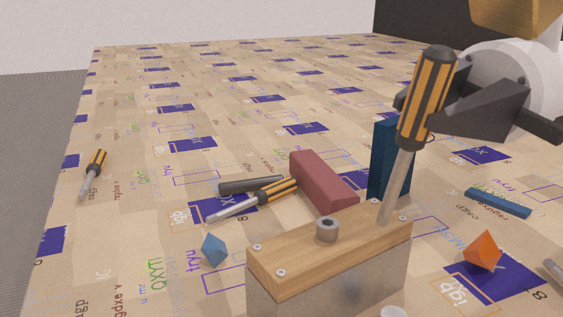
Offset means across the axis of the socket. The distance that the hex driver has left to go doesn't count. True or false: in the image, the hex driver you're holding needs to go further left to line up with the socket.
True
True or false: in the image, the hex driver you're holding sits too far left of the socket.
False
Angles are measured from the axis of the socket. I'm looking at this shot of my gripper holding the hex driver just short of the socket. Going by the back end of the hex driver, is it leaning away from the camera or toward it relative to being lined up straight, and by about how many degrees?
Toward the camera, 8.3°
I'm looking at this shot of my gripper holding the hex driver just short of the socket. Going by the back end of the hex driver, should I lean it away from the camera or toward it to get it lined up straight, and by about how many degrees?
Away from the camera, 8.3°
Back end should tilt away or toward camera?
away
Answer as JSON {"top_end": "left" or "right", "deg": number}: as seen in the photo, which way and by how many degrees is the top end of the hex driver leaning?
{"top_end": "right", "deg": 7.5}
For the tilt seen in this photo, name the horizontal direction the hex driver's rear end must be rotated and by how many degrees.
Left, 7.5°
